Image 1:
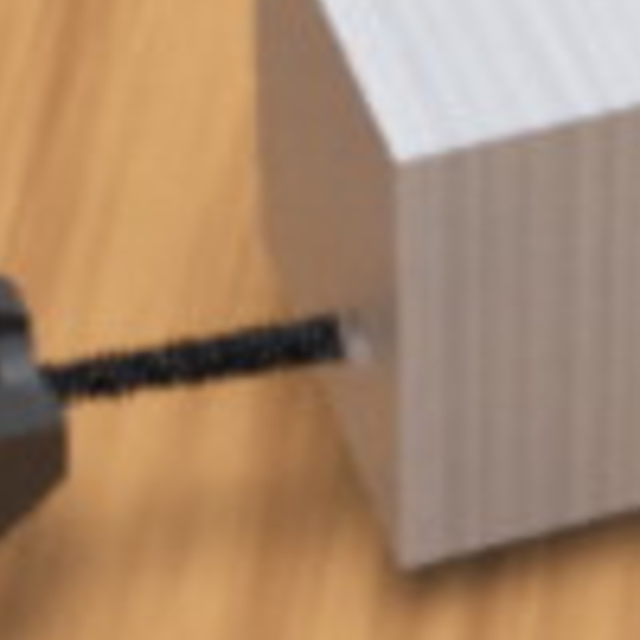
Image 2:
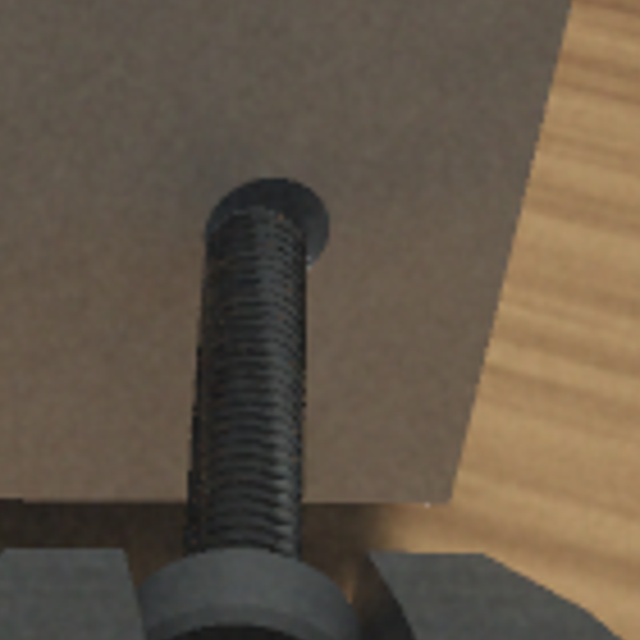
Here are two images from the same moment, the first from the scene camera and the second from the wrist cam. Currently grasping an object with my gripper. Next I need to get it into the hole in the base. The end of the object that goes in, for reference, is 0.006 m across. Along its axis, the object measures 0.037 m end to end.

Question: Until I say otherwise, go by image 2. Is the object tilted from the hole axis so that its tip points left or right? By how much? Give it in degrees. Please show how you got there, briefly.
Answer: Tip at (255, 250)
30 mm back along its center line: (239, 605)
If it were straight, that would be at (315, 601)
The difference has a component of 74.8 px left
At about 20.98 px/mm, that's 74.8 / 20.98 = 3.6 mm
Its tail end leans asin(3.6 / 30) = 7° that way, so its tip points right
Final answer: 7° right
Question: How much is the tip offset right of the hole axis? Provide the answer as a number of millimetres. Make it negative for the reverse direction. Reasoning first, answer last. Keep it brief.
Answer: Tip at (255, 250), hole at (266, 233)
Gap along the axis ≈ 1.7 mm
Pushed straight in, it lands at (253, 233)
Its miss has a component of 13.6 px left
Scale that way ≈ 17.41 px/mm
Offset = 13.6 / 17.41 = 0.8 mm
Final answer: -0.8
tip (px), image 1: (340, 336)
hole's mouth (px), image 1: (357, 337)
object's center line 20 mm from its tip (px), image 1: (153, 368)
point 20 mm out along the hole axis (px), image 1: (175, 383)
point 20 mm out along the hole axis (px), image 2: (304, 448)
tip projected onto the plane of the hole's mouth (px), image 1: (355, 333)
